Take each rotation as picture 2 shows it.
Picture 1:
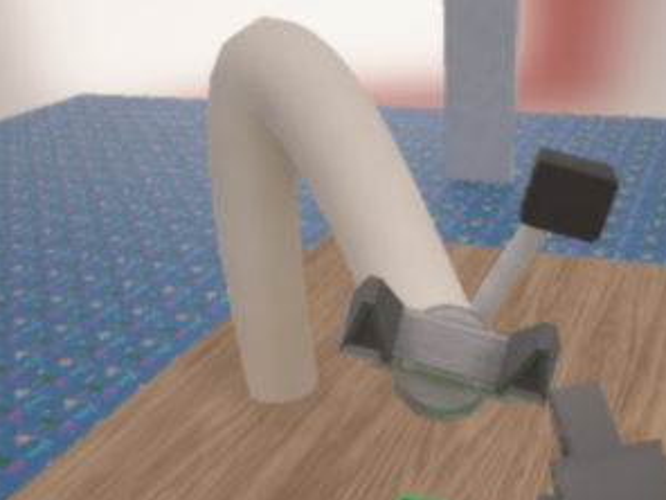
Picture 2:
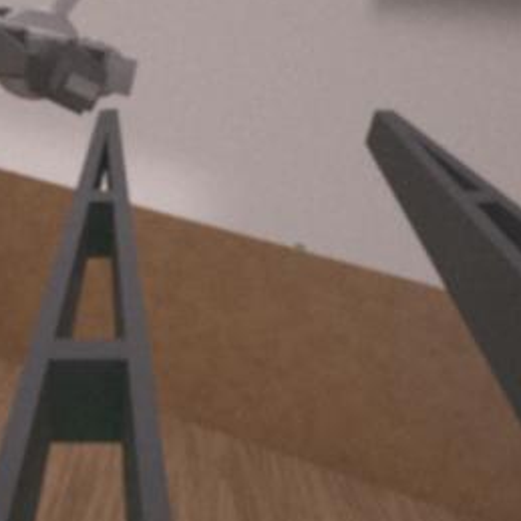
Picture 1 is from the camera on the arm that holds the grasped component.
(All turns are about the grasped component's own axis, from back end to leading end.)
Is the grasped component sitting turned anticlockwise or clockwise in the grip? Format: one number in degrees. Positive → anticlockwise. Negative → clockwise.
-13
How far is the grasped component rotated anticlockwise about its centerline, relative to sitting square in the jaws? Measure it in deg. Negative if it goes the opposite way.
-13
